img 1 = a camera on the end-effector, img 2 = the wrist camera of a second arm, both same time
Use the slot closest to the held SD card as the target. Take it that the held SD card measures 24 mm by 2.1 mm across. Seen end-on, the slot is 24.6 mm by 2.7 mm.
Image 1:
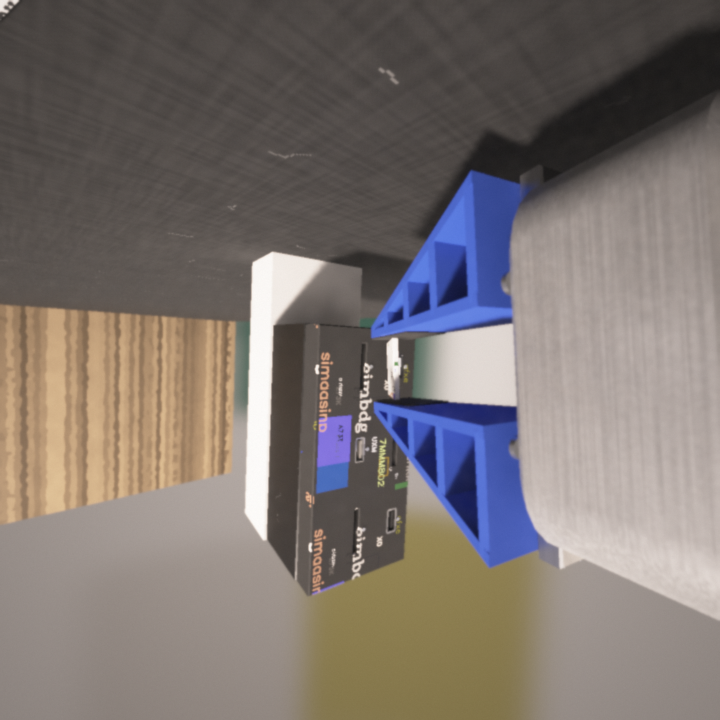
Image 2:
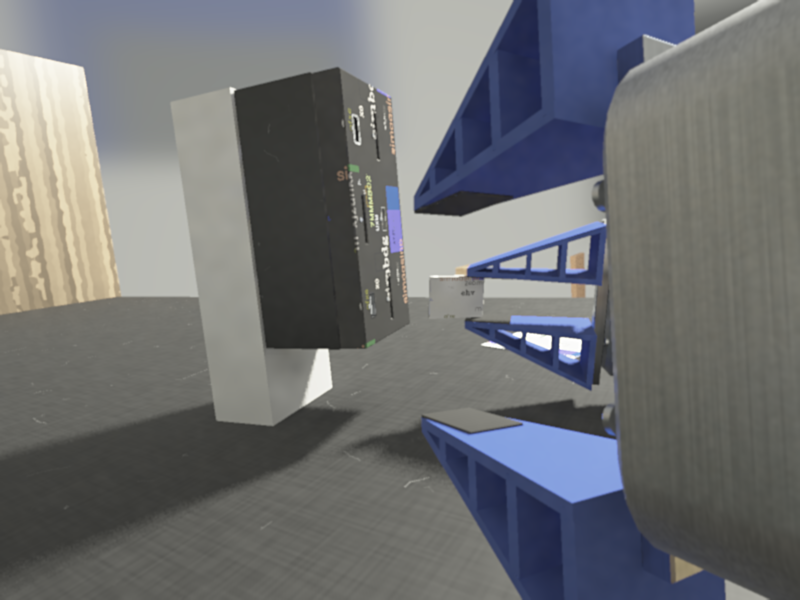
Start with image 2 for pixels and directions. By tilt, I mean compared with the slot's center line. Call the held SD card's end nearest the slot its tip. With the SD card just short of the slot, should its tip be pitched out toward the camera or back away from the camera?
Back away from the camera
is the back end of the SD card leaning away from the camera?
yes
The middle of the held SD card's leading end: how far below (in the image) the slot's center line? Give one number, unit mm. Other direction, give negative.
0.6
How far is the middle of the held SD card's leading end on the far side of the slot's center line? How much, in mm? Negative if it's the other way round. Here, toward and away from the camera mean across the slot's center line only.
0.7
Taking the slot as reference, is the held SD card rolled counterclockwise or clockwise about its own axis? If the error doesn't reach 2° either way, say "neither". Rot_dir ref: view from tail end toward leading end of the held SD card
Counterclockwise
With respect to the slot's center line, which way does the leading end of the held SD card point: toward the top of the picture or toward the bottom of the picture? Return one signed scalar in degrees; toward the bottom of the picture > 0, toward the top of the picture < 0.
0
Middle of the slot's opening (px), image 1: (363, 366)
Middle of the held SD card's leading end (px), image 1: (389, 369)
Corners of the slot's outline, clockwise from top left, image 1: (362, 343), (366, 343), (364, 389), (360, 389)
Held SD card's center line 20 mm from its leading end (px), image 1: (393, 369)
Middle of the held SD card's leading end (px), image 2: (429, 297)
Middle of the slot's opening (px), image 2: (390, 297)
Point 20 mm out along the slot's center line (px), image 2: (423, 296)
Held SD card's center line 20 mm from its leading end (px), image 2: (463, 296)
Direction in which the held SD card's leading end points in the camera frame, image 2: [-0.98, 0.03, -0.21]
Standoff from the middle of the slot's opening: 23.3 mm
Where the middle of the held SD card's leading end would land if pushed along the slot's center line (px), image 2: (391, 298)
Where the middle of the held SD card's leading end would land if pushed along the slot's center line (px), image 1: (362, 365)
